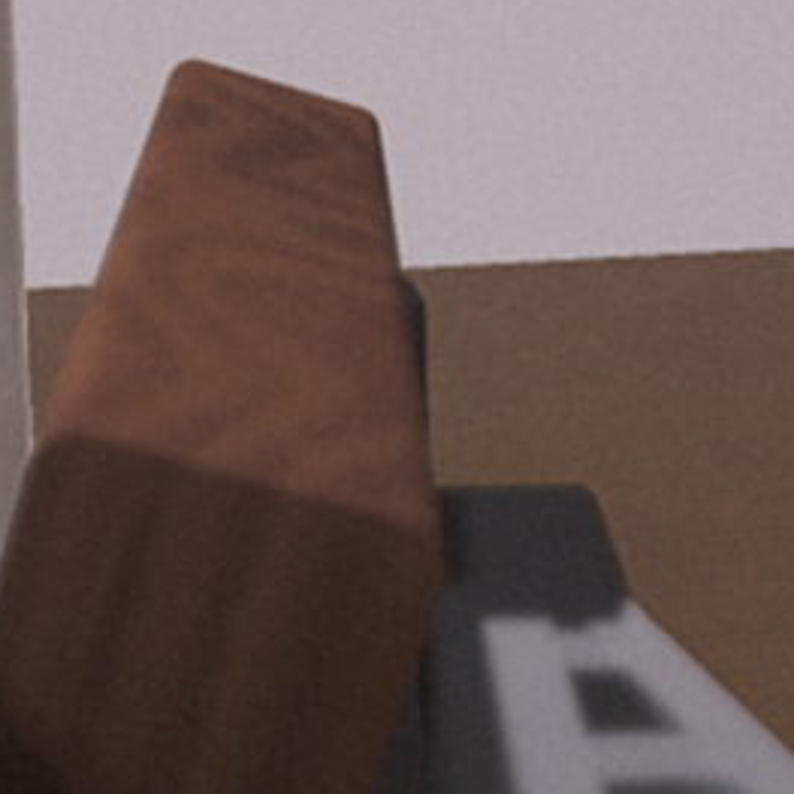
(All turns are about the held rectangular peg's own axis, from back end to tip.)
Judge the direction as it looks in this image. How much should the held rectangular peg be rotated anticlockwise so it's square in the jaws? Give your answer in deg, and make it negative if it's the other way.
18

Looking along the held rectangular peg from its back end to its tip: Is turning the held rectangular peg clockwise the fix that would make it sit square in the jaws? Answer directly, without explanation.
no
